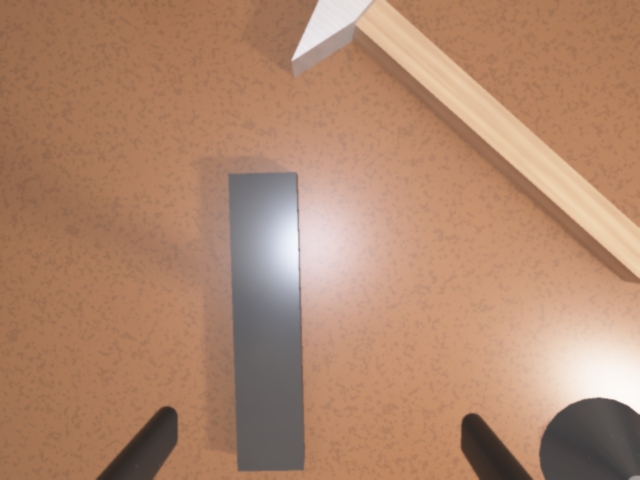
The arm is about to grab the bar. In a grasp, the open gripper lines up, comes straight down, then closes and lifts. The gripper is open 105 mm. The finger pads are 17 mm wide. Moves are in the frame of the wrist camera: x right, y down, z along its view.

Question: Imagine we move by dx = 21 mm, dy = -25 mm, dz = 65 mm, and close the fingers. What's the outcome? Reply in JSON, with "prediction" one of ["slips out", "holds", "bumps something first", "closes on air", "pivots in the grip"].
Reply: {"prediction": "bumps something first"}

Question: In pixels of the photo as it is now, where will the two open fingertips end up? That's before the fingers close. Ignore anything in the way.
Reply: [262, 322] and [455, 326]

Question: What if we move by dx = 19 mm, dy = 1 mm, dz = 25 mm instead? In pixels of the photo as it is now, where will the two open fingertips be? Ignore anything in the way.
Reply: [242, 400] and [481, 406]

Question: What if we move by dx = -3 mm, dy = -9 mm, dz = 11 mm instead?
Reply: [181, 390] and [441, 396]

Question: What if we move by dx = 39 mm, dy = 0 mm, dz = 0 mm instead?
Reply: [284, 426] and [564, 432]

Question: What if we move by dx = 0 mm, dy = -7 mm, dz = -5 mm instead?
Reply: [174, 413] and [464, 420]

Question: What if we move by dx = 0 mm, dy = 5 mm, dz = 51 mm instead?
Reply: [216, 387] and [422, 392]

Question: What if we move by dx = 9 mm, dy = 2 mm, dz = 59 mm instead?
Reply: [237, 376] and [436, 380]

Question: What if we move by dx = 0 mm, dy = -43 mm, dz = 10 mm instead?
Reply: [188, 308] and [450, 313]
